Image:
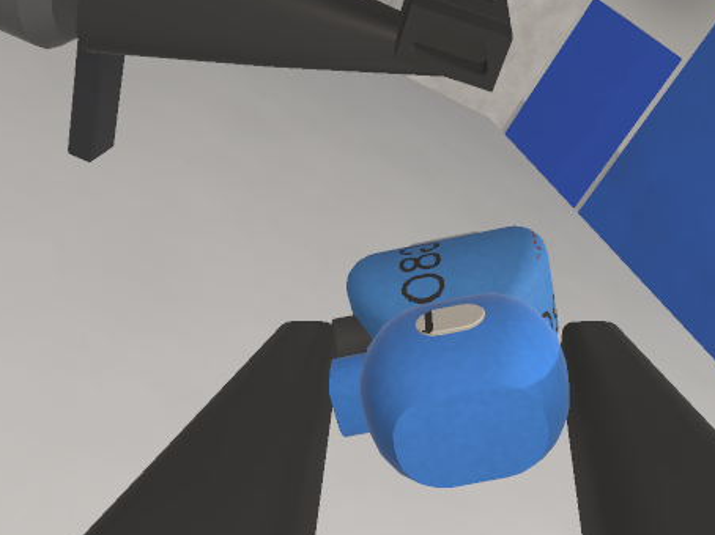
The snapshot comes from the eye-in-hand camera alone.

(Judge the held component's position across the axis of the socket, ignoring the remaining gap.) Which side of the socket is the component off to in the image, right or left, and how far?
Left, 0.9 mm
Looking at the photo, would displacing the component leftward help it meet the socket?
No
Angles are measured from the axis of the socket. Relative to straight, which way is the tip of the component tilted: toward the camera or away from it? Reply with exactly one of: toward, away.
away
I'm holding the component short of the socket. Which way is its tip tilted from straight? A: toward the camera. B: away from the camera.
B
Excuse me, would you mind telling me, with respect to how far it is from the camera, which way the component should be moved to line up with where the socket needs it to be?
Nearer the camera
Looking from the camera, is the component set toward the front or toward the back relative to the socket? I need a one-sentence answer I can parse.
It is set toward the back.
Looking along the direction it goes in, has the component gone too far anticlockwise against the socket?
Yes
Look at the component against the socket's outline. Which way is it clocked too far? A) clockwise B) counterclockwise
B
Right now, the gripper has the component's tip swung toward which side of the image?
Left
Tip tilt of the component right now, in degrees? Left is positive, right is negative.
+3.2°
